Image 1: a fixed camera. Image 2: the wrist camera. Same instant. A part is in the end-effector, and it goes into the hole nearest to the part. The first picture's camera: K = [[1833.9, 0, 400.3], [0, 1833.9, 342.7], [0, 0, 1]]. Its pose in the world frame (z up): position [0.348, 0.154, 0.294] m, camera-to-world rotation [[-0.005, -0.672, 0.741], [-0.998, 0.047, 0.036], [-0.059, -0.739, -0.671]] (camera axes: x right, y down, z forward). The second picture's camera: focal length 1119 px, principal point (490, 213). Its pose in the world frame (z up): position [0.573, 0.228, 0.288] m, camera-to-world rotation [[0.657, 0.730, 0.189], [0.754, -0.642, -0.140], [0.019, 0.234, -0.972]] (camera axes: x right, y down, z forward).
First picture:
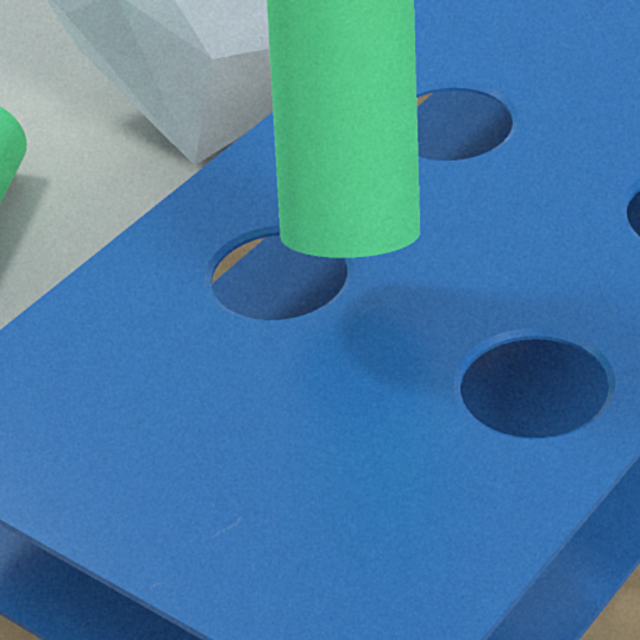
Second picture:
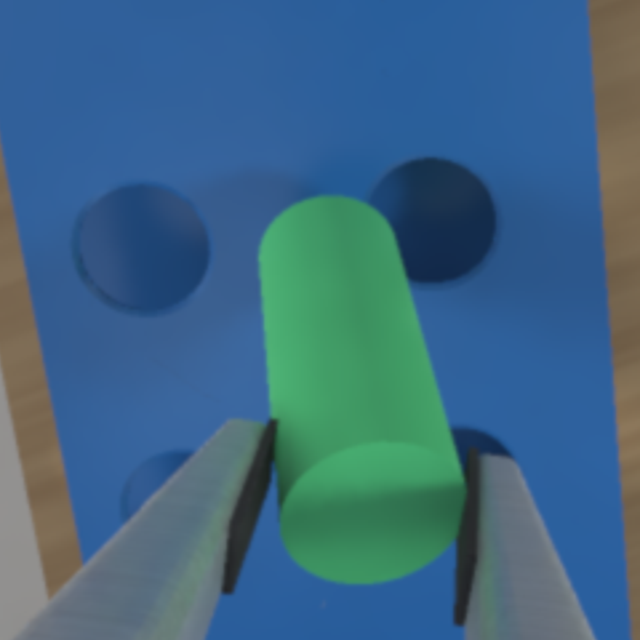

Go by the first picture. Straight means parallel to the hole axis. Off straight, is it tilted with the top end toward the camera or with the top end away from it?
Top away

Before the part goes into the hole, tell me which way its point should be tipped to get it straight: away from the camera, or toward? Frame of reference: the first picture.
Away

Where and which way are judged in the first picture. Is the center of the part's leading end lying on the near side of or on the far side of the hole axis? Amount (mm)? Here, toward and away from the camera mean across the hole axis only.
Near side, 11.7 mm

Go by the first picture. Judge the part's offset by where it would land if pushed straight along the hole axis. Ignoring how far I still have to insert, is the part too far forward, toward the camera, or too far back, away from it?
It's too far forward.

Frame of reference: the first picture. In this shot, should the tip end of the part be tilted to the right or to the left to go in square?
It should be tilted to the right.

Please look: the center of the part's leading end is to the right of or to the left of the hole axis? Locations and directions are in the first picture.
Right

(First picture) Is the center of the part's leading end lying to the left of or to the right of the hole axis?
Right
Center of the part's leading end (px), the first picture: (350, 233)
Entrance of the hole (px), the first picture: (278, 271)
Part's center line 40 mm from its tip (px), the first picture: (340, 5)
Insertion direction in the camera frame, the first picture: [0.06, 0.74, 0.67]
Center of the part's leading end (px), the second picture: (328, 255)
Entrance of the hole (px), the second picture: (430, 223)
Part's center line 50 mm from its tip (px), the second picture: (361, 438)
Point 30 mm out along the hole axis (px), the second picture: (425, 266)
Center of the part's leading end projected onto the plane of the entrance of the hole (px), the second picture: (338, 233)
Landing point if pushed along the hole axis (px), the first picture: (357, 303)

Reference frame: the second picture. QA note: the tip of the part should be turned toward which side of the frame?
Right

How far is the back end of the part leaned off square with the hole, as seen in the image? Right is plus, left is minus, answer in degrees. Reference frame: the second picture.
11°

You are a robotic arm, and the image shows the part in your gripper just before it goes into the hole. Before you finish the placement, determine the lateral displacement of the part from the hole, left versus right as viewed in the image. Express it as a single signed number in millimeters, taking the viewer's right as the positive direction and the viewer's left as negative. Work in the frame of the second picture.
-17.7 mm
